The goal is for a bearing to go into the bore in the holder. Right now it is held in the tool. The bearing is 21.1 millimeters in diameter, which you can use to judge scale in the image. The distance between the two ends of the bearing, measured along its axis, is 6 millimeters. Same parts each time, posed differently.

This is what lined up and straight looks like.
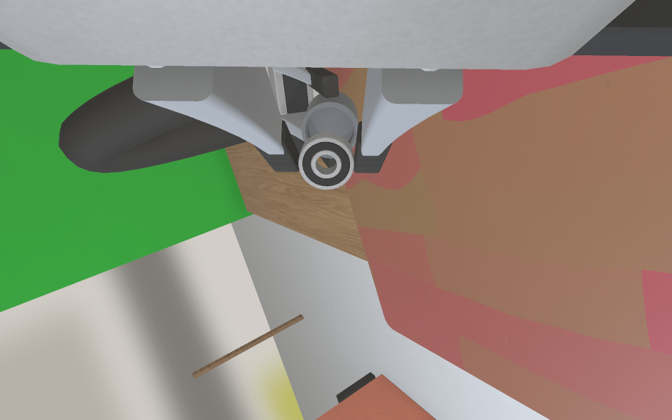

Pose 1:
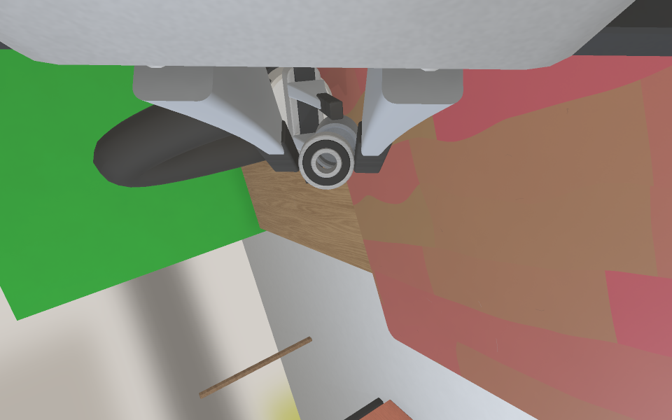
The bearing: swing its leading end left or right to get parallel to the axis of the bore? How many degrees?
3 degrees right
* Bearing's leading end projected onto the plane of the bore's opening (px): [336, 122]

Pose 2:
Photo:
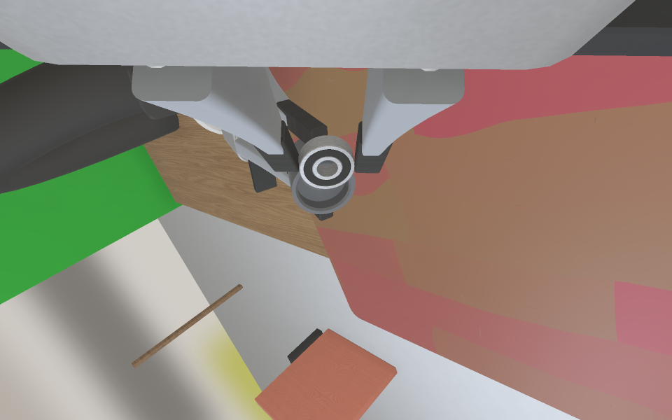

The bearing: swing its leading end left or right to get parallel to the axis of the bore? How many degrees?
8 degrees left
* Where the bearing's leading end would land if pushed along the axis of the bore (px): [324, 154]
